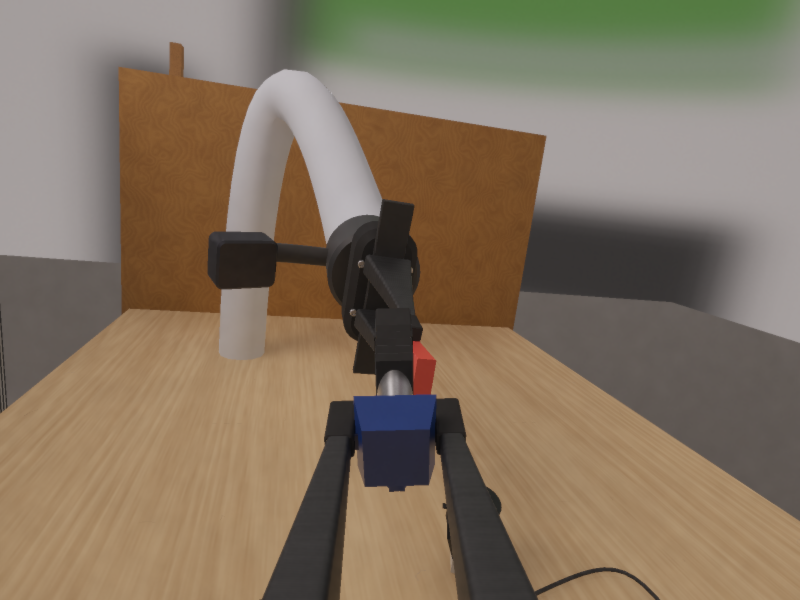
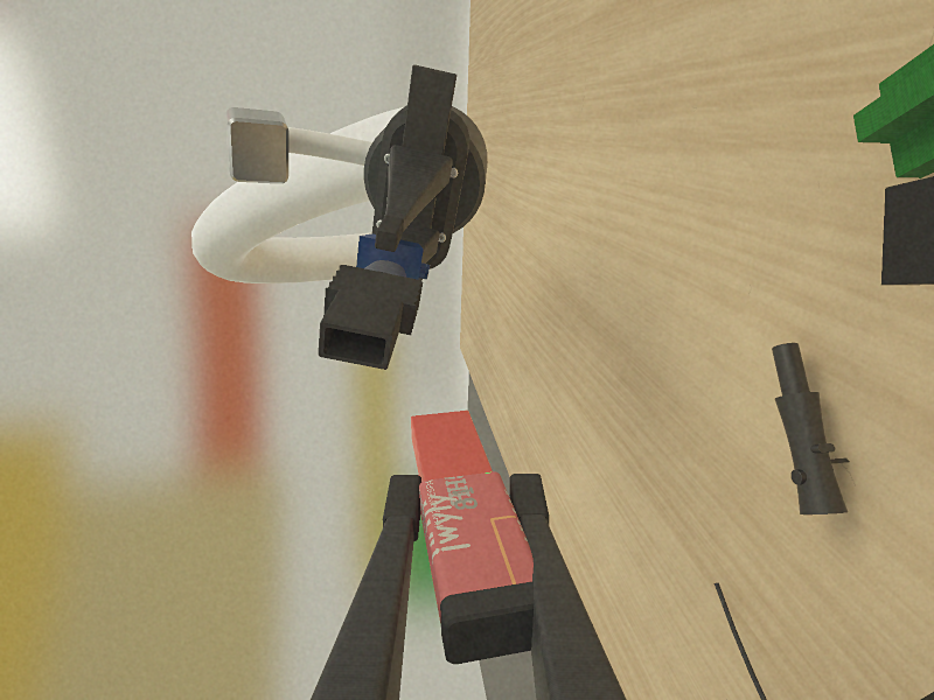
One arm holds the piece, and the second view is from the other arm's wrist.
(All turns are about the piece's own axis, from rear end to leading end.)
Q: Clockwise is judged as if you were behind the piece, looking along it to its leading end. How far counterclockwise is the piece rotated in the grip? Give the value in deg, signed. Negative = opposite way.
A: 0
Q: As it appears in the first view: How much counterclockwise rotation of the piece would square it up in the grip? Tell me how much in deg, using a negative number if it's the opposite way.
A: 0
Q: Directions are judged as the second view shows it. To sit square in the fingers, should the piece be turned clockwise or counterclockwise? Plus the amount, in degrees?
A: 0 degrees
